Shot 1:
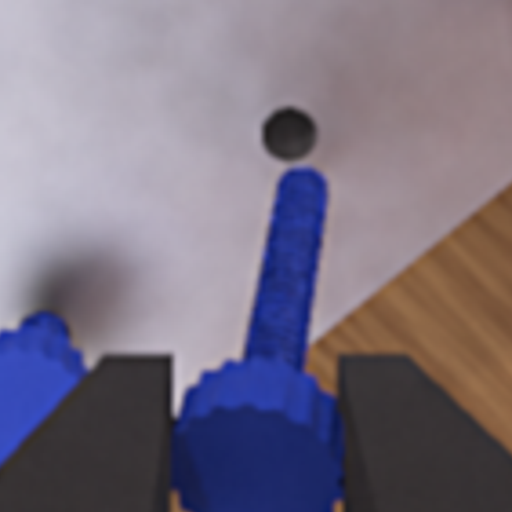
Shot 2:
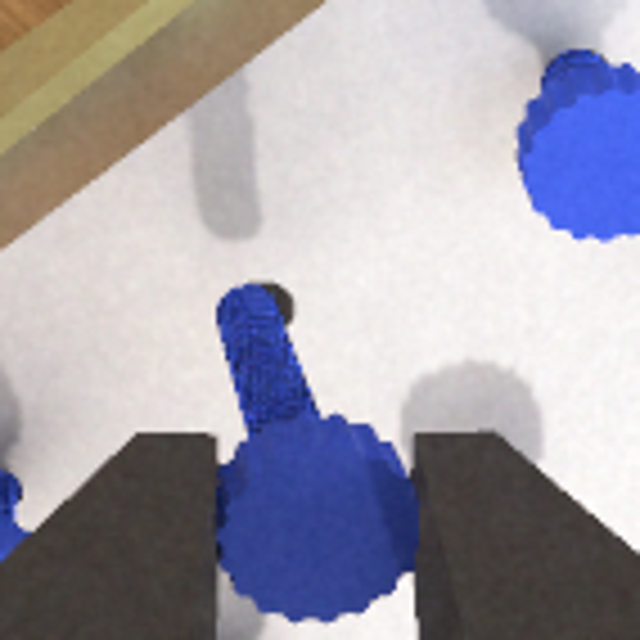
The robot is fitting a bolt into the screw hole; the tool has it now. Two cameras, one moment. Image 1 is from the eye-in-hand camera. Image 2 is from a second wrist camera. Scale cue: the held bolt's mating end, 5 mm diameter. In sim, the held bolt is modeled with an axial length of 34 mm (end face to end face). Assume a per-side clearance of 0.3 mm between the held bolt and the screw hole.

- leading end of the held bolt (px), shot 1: (303, 187)
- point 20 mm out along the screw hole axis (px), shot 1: (300, 217)
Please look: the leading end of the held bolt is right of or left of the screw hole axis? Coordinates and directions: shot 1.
right
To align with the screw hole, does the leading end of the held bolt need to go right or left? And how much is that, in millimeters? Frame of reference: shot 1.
left, 0.6 mm
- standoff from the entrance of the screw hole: 5.2 mm
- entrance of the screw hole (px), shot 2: (261, 308)
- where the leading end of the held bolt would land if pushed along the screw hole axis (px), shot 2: (247, 275)
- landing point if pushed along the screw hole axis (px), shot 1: (300, 167)
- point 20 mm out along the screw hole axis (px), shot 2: (257, 467)
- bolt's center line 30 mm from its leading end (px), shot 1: (261, 428)
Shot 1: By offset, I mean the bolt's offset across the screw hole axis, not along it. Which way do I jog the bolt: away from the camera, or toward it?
toward
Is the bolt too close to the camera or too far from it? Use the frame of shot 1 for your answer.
Too far
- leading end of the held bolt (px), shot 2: (246, 312)
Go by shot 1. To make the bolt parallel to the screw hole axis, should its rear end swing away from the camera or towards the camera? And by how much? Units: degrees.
towards, 11°
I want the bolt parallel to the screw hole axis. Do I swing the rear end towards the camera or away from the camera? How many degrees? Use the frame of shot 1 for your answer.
towards, 11°
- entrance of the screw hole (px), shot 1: (289, 134)
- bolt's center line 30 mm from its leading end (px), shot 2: (309, 501)
